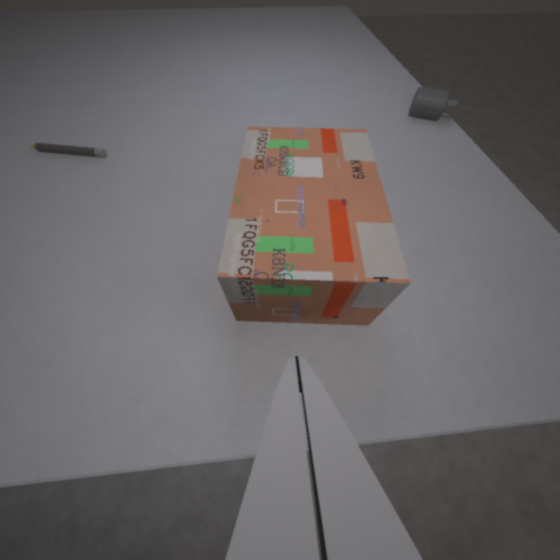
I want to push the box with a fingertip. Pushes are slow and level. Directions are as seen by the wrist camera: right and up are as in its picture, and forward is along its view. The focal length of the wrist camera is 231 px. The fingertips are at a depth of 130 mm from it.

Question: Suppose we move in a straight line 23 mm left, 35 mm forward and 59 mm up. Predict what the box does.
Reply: It slides, and turns clockwise by about 10° (seen from above).
